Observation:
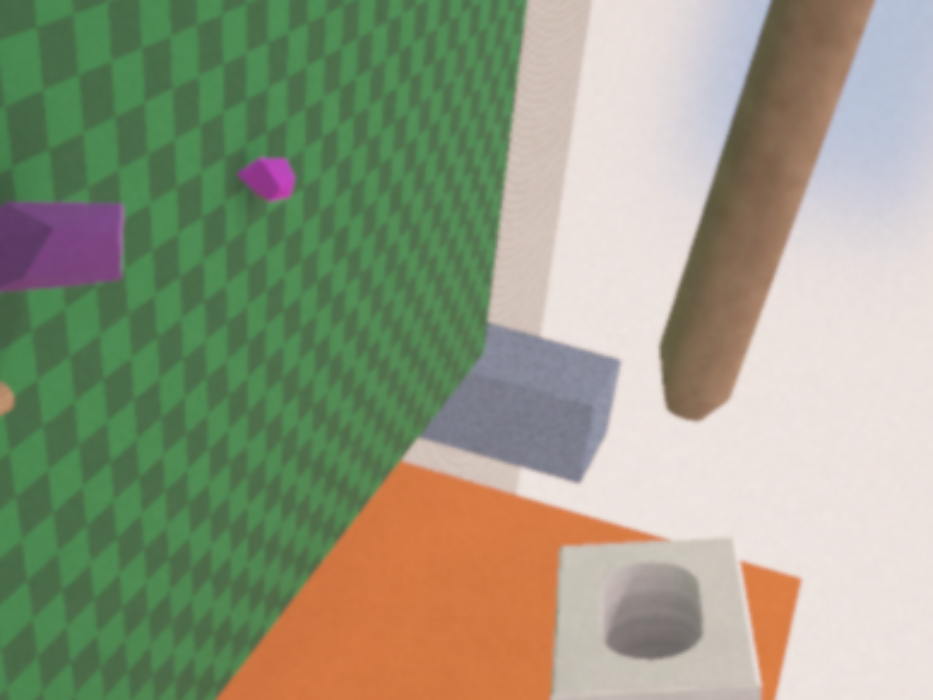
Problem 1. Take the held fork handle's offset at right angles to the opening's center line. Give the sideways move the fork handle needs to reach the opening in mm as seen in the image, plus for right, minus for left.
-5.0 mm
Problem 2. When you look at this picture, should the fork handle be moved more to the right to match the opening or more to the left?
left
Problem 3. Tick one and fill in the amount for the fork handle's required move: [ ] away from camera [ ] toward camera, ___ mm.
Toward camera, 3.5 mm
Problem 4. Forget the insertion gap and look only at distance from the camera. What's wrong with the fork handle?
Too far from the camera.
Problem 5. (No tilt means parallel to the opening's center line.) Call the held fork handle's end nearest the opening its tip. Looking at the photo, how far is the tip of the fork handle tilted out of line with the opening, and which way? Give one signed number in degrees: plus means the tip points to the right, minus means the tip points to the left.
-20°
